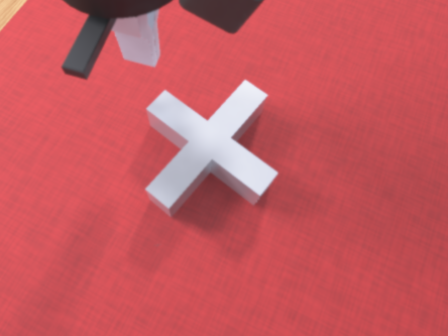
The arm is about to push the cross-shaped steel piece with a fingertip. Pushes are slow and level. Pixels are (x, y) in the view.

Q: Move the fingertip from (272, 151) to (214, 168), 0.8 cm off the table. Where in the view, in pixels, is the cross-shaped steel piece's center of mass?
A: (209, 147)

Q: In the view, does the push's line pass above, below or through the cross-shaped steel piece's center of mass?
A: Below it

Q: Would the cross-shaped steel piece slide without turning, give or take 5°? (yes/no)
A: no
